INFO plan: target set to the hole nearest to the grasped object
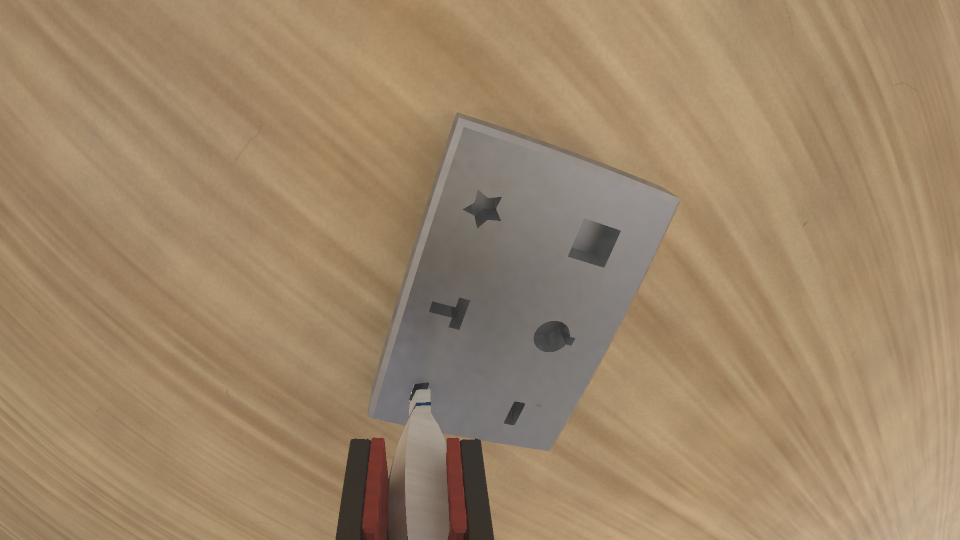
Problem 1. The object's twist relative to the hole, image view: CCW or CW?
CW
